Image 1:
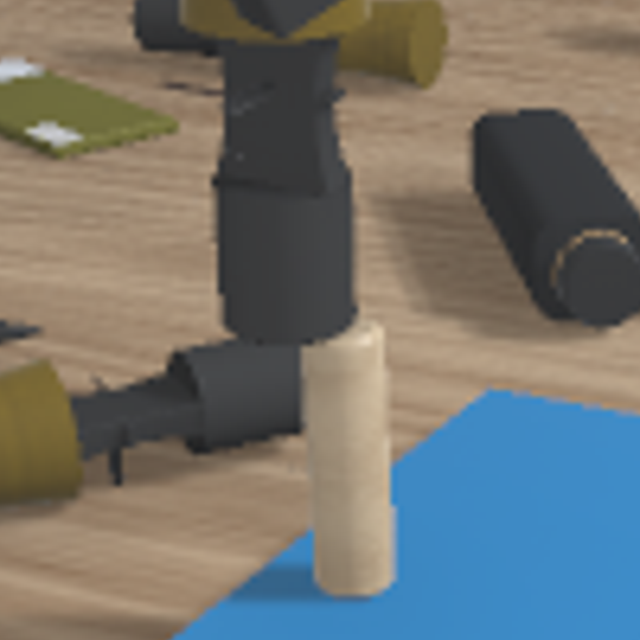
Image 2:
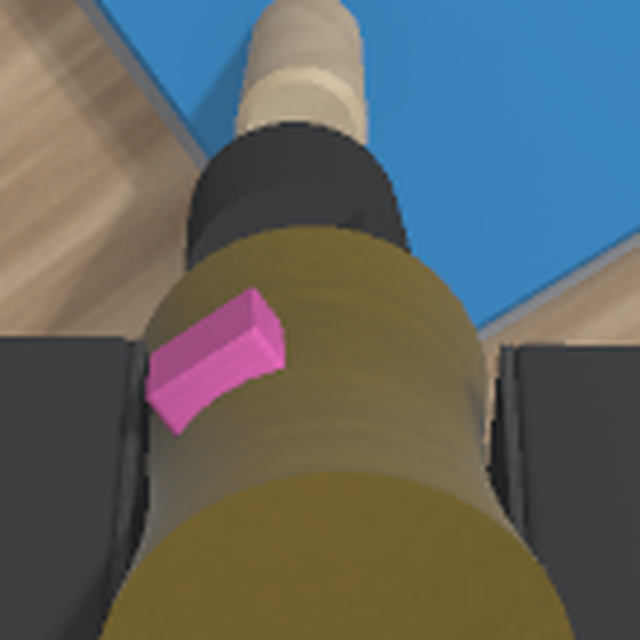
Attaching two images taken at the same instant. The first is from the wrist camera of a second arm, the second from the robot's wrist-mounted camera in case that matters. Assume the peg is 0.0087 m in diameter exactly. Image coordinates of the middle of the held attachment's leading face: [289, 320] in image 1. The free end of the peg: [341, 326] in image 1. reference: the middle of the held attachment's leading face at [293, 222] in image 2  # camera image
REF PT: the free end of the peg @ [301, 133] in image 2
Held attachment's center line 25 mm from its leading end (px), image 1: [278, 85]
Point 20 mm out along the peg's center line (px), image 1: [331, 141]
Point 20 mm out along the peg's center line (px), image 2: [296, 217]
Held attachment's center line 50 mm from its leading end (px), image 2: [323, 545]
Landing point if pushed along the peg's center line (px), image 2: [294, 215]
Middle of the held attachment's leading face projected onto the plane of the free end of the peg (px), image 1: [290, 335]
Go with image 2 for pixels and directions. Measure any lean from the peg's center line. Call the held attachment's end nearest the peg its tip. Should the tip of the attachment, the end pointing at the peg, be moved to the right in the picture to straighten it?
Yes
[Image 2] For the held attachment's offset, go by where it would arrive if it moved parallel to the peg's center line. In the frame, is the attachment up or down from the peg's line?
It's down from the line in the frame.
